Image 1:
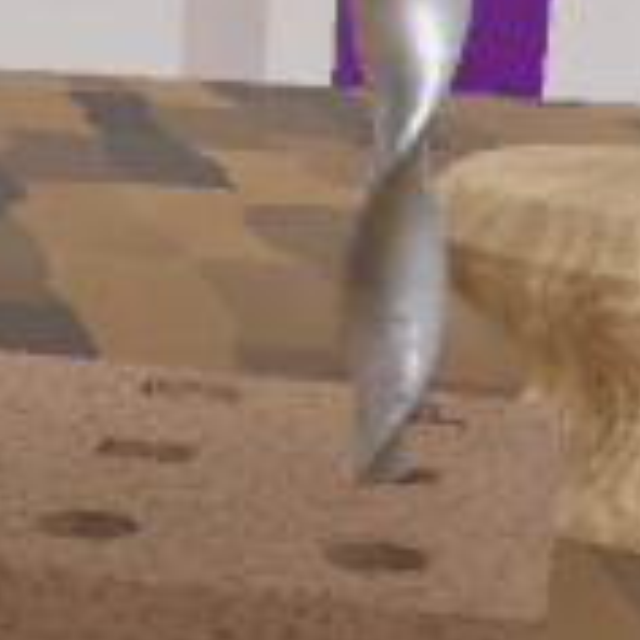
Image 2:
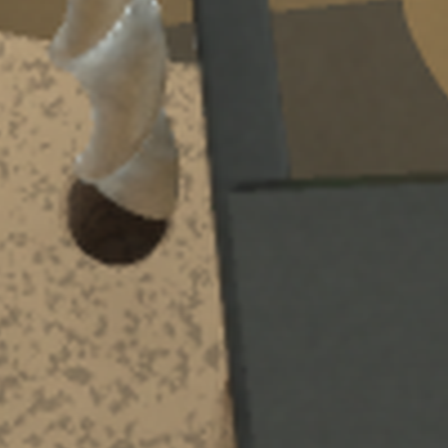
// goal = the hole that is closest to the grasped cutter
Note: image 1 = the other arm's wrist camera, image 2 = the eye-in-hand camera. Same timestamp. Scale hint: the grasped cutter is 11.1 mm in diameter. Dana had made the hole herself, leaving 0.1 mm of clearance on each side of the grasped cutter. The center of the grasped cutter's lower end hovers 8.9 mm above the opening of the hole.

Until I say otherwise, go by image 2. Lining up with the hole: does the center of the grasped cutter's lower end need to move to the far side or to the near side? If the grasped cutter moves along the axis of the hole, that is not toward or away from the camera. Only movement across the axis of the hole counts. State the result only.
Far side
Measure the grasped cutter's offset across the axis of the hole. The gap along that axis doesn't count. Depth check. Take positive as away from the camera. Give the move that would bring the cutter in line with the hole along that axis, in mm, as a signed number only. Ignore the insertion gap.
+1
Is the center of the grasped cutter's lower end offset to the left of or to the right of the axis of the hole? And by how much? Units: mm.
Right, 2 mm
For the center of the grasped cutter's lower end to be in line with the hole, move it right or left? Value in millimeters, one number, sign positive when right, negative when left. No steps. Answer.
-2
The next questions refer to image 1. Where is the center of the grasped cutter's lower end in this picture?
(378, 473)
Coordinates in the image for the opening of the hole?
(376, 552)
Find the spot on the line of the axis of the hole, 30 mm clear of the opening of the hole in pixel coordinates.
(396, 258)
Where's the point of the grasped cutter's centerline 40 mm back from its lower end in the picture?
(406, 58)
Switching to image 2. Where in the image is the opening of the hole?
(116, 208)
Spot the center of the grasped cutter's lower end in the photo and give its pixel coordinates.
(129, 183)
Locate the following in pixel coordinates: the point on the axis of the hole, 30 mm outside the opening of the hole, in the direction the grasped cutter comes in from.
(95, 96)
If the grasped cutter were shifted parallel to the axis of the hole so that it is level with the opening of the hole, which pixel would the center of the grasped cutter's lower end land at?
(134, 214)
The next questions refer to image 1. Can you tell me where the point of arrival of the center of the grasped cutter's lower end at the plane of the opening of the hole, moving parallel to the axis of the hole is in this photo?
(372, 558)
